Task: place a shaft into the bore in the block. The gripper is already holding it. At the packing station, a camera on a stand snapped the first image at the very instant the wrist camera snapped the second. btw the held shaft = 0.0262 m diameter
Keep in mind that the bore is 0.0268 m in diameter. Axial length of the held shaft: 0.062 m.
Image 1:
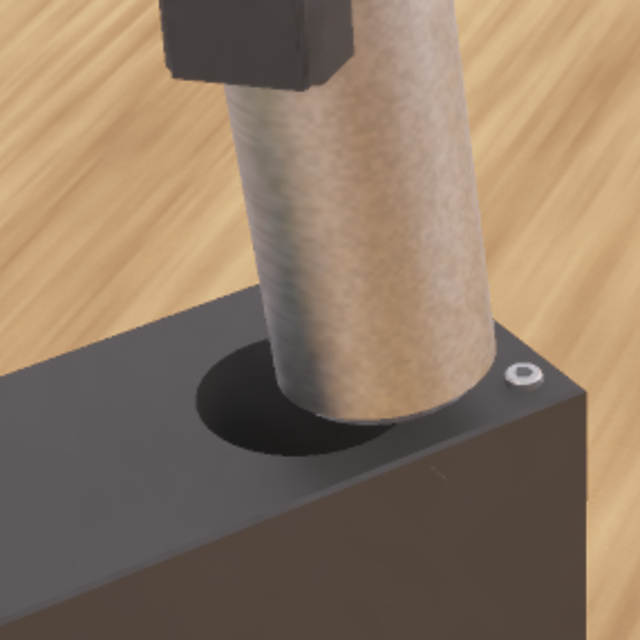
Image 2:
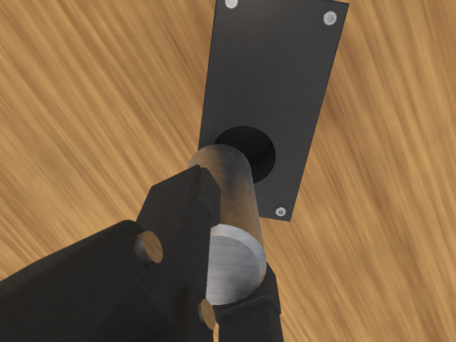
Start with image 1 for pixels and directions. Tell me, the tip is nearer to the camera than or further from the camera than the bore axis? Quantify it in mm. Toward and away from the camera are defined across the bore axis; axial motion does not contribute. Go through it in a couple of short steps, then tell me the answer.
Image 1: tip at (387, 373), bore at (305, 392)
Image 2: tip at (219, 172), bore at (243, 156)
Let g be the gap along the axis, d the offset away from image 1's camera, and s the offset to the right in image 1
s ≈ 10.0 mm
In image 1 it looks 1.4 mm out along the axis: 0.83 g + 0.56 d - 0.01 s = 1.4
In image 2 it looks -9.3 mm across the axis (right is positive): 0.83 d - 0.56 s = -9.3
Solving: g = 4.8 mm, d = -4.5 mm
So: 4.5 mm nearer
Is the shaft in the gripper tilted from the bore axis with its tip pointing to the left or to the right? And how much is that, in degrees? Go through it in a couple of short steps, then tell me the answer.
Tip at (387, 373)
30 mm back along its center line: (353, 146)
If it were straight, that would be at (375, 148)
The difference has a component of 21.9 px to the left
At about 8.97 px/mm, that's 21.9 / 8.97 = 2.4 mm
Its rear end leans asin(2.4 / 30) = 5° that way, so its tip points to the right
So: 5 degrees right
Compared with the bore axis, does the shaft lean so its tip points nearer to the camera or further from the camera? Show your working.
Tip at (387, 373)
30 mm back along its center line: (353, 146)
If it were straight, that would be at (375, 148)
The difference has a component of 5.4 px further from the camera
At about 4.3 px/mm, that's 5.4 / 4.3 = 1.3 mm
Its rear end leans asin(1.3 / 30) = 2° that way, so its tip points nearer to the camera
So: nearer
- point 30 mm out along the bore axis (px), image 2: (240, 192)
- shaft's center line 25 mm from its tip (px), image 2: (218, 201)
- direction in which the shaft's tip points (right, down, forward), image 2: [-0.01, -0.41, 0.91]
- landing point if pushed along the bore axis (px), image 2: (220, 167)
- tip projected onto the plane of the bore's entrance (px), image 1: (389, 407)
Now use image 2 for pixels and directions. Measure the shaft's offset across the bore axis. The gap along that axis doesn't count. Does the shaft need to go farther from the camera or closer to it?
Closer to the camera, by 6.4 mm.
